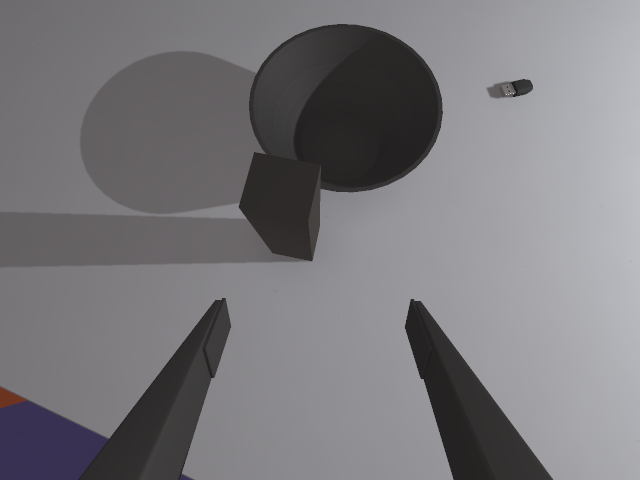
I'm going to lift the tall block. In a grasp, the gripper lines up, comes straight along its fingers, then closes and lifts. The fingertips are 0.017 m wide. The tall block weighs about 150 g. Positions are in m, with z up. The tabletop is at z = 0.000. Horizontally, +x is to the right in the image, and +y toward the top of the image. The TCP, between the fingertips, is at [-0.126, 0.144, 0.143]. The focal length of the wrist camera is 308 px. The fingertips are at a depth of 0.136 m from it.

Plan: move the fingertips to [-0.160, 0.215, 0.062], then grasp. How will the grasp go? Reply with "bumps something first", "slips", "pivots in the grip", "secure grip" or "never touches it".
secure grip

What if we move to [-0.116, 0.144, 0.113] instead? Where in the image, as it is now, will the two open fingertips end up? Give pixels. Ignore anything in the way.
[262, 312] and [409, 313]

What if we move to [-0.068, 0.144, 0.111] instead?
[353, 312] and [498, 313]
